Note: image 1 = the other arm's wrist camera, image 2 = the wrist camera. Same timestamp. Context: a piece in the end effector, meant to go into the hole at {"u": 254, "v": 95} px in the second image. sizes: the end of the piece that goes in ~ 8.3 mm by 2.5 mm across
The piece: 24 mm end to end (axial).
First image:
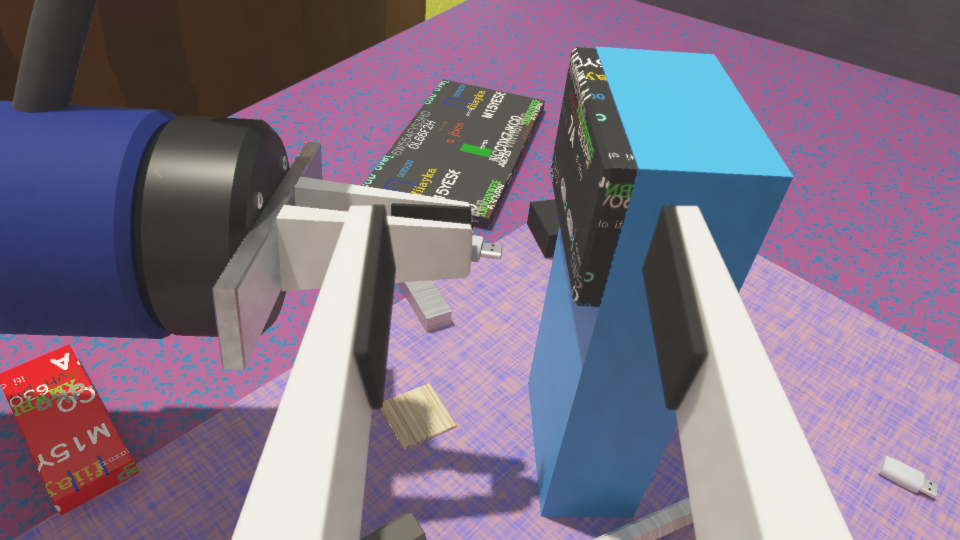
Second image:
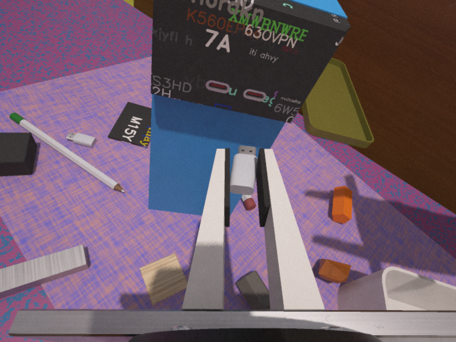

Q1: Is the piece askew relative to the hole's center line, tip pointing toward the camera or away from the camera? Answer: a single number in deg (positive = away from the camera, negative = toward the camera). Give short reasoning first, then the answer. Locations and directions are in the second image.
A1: Tip at [247, 147]
20 mm back along its center line: [242, 181]
If it were straight, that would be at [249, 183]
The difference has a component of 1.4 px toward the camera
At about 1.36 px/mm, that's 1.4 / 1.36 = 1.0 mm
Its back end leans asin(1.0 / 20) = 3° that way, so its tip points away from the camera
=> 3
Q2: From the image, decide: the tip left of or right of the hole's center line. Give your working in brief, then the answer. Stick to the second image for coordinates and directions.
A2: Tip at [247, 147], hole at [254, 95]
Gap along the axis ≈ 20.6 mm
Pushed straight in, it lands at [245, 117]
Its miss has a component of 10.7 px left
Scale that way ≈ 2.06 px/mm
Offset = 10.7 / 2.06 = 5.2 mm
=> Left
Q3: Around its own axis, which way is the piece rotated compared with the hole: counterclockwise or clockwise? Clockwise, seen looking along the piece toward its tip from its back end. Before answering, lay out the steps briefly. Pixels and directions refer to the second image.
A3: Across its tip, its midline runs from [238, 146] to [256, 148]
Matched to the hole, that would run from [239, 145] to [255, 150]
So it's rolled about 15° counterclockwise
=> Counterclockwise
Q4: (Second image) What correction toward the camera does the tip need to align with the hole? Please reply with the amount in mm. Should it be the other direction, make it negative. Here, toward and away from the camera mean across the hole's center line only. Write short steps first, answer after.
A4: The second image: tip at [247, 147], hole at [254, 95]
The first image: tip at [501, 252], hole at [569, 222]
Let g be the gap along the axis, d the offset away from the second image's camera, and s the offset to the right in the second image
s ≈ -5.2 mm
In the second image it looks 22.6 mm out along the axis: 0.6 g + 0.8 d + 0.03 s = 22.6
In the first image it looks 21.8 mm out along the axis: 0.98 g + 0.05 d - 0.19 s = 21.8
Solving: g = 20.6 mm, d = 13.0 mm
=> 13.0
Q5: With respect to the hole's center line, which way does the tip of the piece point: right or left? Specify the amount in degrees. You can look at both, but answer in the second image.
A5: Right, 8 deg
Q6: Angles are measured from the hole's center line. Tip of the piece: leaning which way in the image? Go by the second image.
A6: Right
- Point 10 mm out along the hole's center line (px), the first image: [539, 220]
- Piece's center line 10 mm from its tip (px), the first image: [472, 248]
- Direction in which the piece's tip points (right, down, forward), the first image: [0.99, 0.14, -0.04]
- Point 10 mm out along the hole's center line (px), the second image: [256, 109]
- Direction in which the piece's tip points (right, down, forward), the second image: [0.15, -0.78, 0.61]
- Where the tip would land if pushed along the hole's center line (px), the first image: [562, 255]
